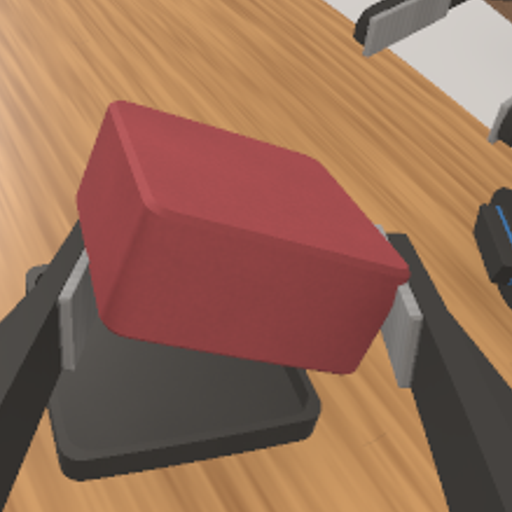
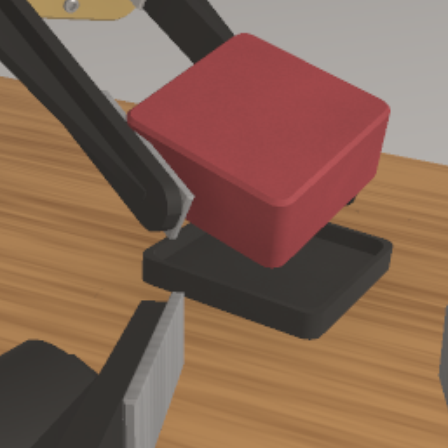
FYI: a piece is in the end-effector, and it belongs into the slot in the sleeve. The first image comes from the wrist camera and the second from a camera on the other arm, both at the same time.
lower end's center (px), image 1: (206, 281)
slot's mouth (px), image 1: (165, 338)
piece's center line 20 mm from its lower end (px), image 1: (251, 182)
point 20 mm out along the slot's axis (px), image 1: (175, 262)
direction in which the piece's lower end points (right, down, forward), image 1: [-0.36, 0.84, 0.40]
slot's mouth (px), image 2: (272, 248)
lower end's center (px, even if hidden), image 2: (254, 178)
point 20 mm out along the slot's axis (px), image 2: (280, 174)
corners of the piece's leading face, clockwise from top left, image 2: (128, 184), (238, 99), (376, 172), (273, 271)
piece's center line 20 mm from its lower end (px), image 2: (260, 112)
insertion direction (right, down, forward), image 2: [-0.08, 0.86, 0.51]
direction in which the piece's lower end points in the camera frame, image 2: [-0.06, 0.62, 0.78]
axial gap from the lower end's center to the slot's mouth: 19 mm
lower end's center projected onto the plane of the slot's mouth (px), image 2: (247, 249)
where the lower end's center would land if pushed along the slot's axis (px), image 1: (194, 353)
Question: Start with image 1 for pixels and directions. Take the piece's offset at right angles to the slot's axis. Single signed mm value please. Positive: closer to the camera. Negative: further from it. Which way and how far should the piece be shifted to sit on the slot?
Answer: -3
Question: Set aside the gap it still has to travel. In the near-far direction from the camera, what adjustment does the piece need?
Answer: Move it farther from the camera.
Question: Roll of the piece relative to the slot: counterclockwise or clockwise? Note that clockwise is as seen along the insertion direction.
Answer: clockwise
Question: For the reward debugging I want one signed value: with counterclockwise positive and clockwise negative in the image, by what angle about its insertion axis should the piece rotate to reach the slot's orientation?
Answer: 6°
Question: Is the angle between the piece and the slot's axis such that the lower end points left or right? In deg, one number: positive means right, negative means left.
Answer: -14
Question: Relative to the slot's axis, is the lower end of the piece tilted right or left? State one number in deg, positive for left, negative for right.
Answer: 14
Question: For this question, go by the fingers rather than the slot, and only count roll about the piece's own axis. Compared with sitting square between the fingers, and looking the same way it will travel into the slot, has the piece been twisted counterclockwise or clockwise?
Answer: counterclockwise
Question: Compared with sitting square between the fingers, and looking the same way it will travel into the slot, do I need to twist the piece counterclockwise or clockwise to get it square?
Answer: clockwise
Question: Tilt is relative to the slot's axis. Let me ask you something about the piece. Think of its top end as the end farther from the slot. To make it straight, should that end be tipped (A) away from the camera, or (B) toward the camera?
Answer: B
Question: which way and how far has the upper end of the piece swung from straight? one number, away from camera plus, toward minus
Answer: +16°
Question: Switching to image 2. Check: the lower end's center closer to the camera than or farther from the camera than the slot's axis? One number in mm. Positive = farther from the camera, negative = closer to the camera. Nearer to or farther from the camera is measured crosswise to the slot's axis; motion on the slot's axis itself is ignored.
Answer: -2
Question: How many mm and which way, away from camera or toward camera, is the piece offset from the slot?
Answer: 2 mm toward the camera.
